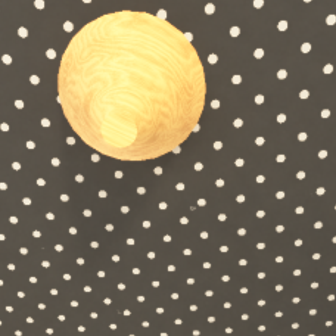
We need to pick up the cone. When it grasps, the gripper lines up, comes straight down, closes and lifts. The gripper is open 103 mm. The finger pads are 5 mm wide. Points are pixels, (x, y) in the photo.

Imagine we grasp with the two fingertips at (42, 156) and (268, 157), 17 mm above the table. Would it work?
No
